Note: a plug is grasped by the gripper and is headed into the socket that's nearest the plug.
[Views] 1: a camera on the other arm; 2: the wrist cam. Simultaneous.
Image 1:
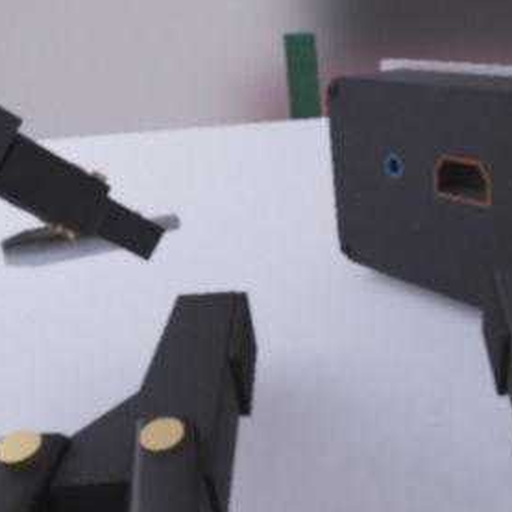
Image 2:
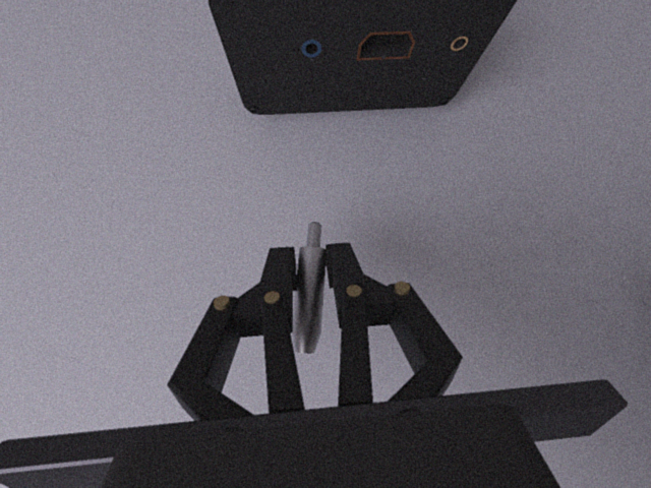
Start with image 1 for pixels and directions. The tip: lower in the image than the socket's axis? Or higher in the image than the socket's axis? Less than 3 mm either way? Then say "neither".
neither
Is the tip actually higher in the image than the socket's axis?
no
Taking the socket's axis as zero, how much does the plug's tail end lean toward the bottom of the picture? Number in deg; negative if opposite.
-3
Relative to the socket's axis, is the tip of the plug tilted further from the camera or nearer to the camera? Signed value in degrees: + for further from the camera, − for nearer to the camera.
-8
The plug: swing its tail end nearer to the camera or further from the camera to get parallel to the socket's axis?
nearer
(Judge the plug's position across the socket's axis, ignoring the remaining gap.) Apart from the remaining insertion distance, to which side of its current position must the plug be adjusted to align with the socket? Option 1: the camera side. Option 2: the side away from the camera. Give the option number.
1
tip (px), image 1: (178, 221)
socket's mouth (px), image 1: (393, 166)
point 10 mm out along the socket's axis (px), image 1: (372, 170)
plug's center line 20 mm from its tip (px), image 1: (111, 233)
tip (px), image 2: (315, 223)
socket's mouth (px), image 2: (311, 48)
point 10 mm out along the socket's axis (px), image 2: (313, 66)
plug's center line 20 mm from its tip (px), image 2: (311, 271)
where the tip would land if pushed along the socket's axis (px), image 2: (302, 55)
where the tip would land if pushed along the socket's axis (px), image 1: (386, 172)
